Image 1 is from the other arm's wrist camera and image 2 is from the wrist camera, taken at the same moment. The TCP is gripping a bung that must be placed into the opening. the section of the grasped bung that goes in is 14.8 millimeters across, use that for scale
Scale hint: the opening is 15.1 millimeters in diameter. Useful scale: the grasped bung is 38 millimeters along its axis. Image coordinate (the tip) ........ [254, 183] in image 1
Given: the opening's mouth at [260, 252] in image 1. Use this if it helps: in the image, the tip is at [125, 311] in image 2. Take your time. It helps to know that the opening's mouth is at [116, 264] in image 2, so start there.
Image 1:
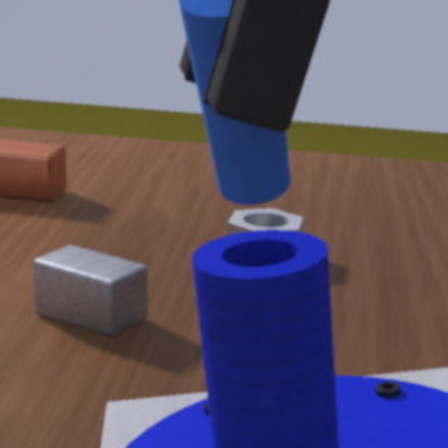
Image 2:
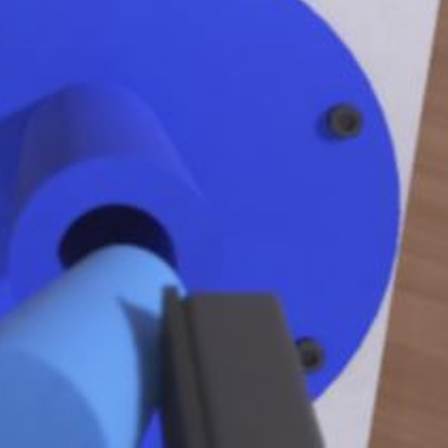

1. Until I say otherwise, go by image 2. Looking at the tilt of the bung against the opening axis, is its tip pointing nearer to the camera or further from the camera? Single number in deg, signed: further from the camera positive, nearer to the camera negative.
10
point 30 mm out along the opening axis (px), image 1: [247, 100]
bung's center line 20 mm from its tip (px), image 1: [240, 91]
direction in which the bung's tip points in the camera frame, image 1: [0.09, 0.72, 0.68]
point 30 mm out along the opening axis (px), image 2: [139, 382]
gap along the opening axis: 14.1 mm
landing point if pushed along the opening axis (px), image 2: [116, 264]
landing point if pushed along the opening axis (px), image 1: [260, 252]
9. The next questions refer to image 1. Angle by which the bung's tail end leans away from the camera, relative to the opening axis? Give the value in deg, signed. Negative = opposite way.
-18
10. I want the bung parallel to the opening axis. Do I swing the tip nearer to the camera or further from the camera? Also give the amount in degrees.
18° nearer
